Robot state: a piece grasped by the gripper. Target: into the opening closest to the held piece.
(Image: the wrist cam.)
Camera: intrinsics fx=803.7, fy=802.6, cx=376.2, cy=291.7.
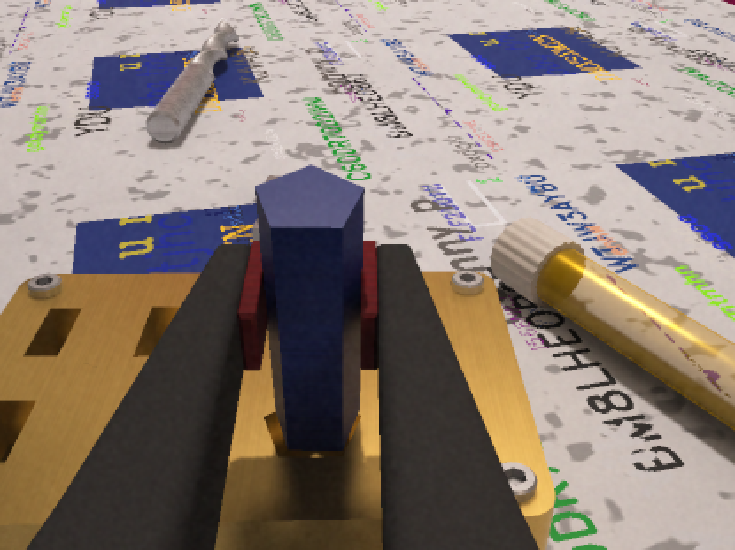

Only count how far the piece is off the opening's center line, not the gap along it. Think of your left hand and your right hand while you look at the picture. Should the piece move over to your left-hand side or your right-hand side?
It should move over to the left-hand side.
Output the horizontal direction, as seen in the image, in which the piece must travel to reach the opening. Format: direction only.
left
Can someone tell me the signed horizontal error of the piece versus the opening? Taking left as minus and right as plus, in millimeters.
+0.7 mm
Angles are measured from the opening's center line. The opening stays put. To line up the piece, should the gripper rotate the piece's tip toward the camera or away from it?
Rotate the tip 11° toward the camera.
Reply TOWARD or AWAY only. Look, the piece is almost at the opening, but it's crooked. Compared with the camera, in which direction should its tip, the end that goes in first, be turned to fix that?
TOWARD
